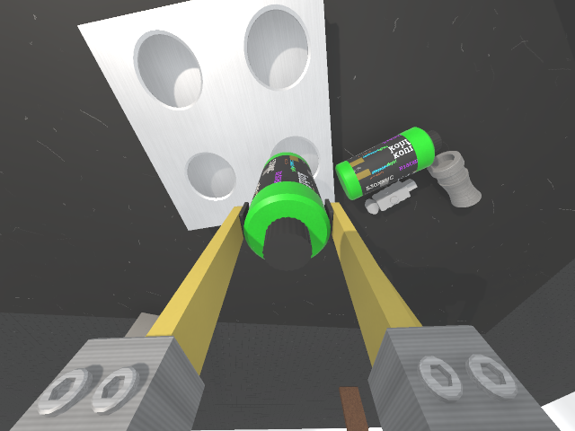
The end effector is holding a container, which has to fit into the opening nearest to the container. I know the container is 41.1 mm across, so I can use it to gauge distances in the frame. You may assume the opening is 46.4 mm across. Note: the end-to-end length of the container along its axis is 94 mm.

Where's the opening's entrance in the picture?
(295, 163)
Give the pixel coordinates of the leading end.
(286, 176)
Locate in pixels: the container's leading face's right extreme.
(308, 174)
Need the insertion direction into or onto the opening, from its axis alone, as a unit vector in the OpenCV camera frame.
[-0.04, -0.50, 0.87]
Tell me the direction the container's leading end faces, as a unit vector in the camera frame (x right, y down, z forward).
[-0.03, -0.50, 0.86]
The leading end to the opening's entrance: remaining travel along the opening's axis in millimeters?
Hard to tell at this size: roughly 19 to 39 mm. A closer look would settle it.
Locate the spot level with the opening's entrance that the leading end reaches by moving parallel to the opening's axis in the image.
(286, 166)
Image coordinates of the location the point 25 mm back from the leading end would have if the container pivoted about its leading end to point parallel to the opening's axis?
(287, 187)
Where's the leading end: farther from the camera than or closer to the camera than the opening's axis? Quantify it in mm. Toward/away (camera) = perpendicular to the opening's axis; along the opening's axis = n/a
2.0 mm farther
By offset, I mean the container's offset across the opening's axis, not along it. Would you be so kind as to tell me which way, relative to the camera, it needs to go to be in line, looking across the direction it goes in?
Toward the camera
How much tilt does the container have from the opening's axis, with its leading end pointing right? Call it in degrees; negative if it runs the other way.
0.3
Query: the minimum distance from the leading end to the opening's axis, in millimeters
9.0
